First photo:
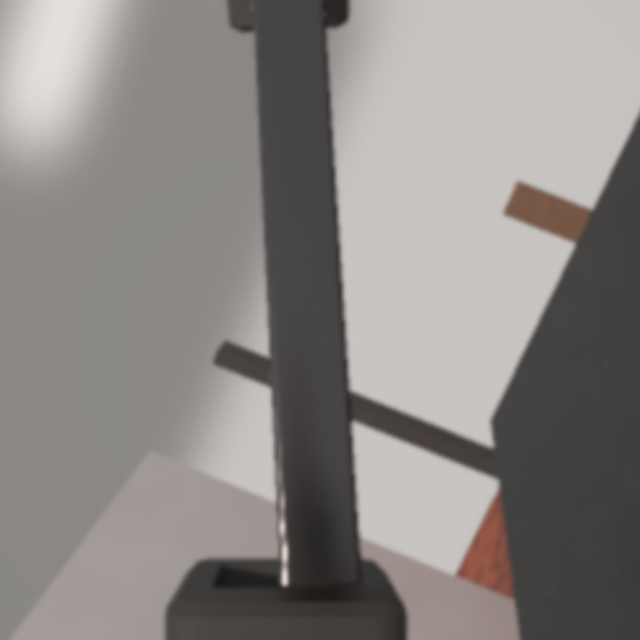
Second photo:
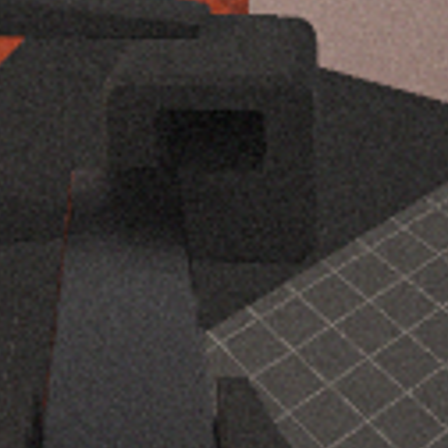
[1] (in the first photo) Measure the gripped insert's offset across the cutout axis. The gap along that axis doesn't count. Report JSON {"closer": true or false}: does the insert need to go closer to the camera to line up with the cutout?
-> {"closer": false}

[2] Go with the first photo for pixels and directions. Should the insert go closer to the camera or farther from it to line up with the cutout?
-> Farther

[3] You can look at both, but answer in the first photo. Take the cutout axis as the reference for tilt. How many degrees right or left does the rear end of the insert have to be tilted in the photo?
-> 3° right.

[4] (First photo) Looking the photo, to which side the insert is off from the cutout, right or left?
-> Right

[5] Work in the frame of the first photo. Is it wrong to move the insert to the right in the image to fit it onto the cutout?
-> Yes

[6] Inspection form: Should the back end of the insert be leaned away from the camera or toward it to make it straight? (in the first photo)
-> The back end should be leaned 9° toward the camera.
